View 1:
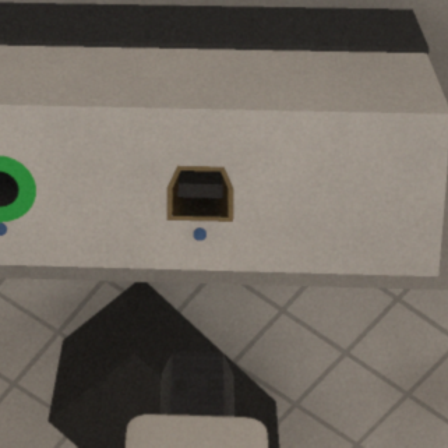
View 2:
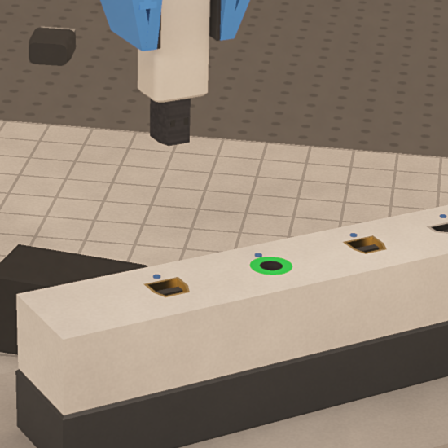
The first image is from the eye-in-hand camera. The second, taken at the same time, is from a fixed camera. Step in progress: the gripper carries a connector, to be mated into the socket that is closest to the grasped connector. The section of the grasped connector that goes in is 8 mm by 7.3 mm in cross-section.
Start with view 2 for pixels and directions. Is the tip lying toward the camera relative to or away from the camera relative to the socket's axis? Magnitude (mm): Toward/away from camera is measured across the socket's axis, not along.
0.1 mm toward
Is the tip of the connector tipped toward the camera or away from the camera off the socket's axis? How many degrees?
0.2° away
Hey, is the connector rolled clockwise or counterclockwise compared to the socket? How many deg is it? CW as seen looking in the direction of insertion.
0.0°
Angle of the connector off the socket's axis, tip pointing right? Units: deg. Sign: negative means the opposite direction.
0.0
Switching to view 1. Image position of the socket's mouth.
(200, 193)
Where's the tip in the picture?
(197, 378)
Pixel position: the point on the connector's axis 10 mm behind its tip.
(196, 442)
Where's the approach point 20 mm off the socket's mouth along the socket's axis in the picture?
(199, 276)
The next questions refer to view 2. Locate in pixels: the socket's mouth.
(169, 287)
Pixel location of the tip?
(171, 139)
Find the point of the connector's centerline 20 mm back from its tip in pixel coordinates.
(173, 59)
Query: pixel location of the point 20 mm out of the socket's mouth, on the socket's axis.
(170, 213)
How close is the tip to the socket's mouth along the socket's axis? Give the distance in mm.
39.4 mm
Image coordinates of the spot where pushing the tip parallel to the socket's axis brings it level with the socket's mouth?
(169, 287)
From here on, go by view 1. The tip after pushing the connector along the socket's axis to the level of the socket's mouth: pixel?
(200, 193)
